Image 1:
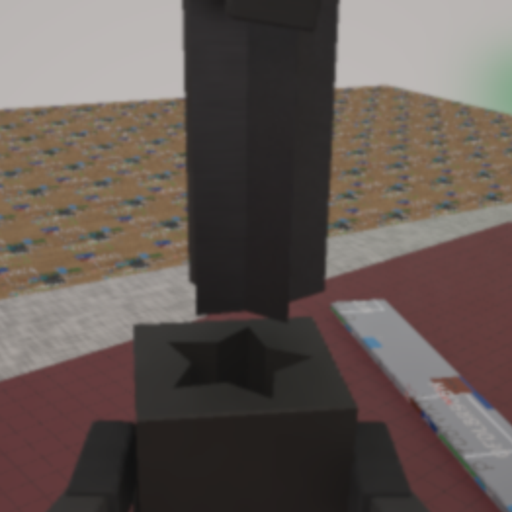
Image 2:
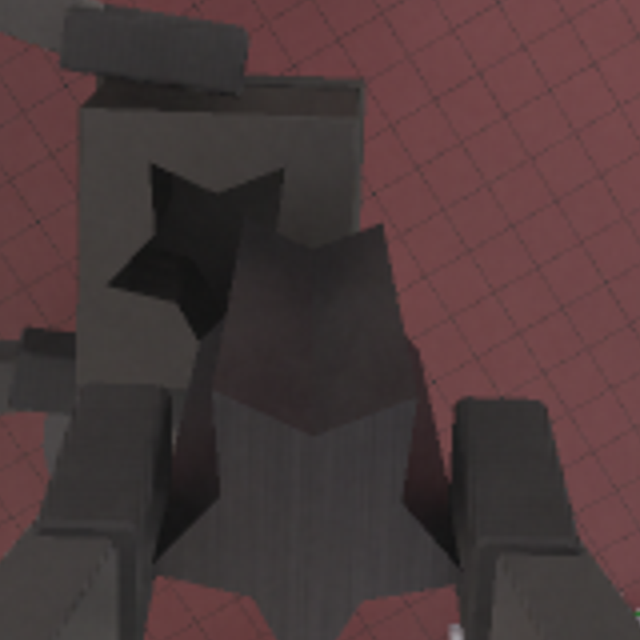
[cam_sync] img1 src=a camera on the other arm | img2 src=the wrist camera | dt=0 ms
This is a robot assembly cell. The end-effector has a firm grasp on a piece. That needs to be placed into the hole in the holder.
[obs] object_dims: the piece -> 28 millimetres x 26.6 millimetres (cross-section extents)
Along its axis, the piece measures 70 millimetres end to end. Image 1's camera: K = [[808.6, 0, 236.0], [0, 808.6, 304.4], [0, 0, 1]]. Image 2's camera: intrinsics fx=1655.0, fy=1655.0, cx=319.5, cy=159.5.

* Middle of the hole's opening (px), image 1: (235, 360)
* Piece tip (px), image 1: (252, 295)
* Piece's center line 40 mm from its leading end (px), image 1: (254, 88)
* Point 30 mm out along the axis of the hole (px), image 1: (237, 206)
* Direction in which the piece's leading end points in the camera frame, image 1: [0.00, 0.91, 0.41]
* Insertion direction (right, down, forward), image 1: [-0.01, 0.91, 0.42]
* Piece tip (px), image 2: (310, 311)
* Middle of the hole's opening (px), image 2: (214, 255)
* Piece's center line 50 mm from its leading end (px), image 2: (310, 447)
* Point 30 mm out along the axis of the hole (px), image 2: (196, 319)
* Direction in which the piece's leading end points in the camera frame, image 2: [-0.01, -0.17, 0.98]
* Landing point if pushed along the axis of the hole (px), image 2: (311, 295)
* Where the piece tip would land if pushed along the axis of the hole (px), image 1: (251, 329)
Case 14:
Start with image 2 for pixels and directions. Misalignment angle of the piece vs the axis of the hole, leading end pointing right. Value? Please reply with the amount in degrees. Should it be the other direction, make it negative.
-1
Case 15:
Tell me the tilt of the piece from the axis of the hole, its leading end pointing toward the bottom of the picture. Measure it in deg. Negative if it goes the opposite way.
1
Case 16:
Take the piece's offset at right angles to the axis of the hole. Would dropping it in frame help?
No
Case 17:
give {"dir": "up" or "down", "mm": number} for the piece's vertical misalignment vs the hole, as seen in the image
{"dir": "down", "mm": 5}
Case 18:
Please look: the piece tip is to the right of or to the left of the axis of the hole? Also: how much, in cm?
Right, 1.3 cm
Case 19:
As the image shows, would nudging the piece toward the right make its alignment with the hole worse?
Yes
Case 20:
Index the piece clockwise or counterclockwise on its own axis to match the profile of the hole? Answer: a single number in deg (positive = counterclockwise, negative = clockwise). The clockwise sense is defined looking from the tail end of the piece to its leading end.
0
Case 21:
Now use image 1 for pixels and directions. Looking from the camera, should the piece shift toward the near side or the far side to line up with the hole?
Near side
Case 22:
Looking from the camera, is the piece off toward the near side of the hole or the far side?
Far side
